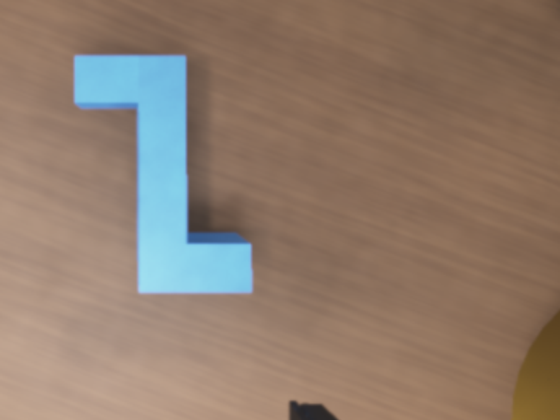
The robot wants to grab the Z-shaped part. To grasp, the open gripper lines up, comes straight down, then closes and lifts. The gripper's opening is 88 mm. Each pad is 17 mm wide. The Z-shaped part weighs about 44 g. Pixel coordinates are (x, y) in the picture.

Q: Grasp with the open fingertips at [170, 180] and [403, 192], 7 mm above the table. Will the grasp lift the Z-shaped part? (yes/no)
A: no
